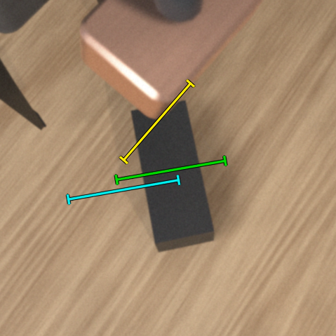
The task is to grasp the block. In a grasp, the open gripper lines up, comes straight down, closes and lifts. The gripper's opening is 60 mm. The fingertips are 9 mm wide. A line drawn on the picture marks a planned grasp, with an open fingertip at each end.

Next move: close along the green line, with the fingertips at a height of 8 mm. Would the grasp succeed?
Yes.
